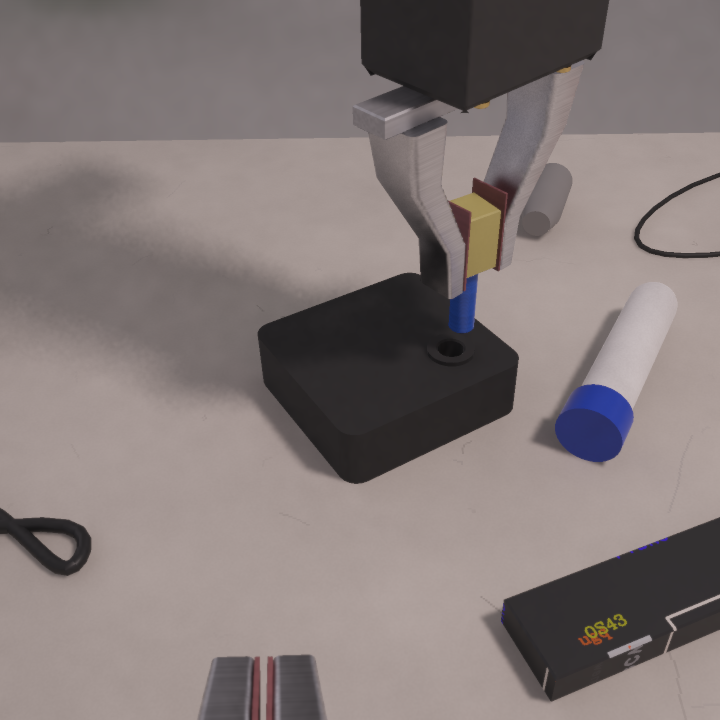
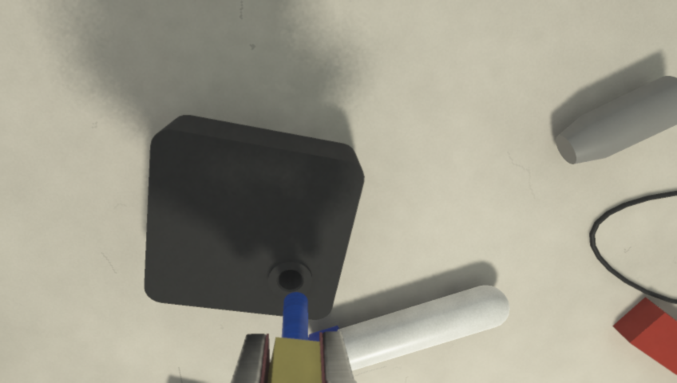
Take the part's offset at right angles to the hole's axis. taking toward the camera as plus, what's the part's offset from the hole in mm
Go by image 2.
-2 mm

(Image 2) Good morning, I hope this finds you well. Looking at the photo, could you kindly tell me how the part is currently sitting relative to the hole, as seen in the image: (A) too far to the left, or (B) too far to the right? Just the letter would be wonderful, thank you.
B
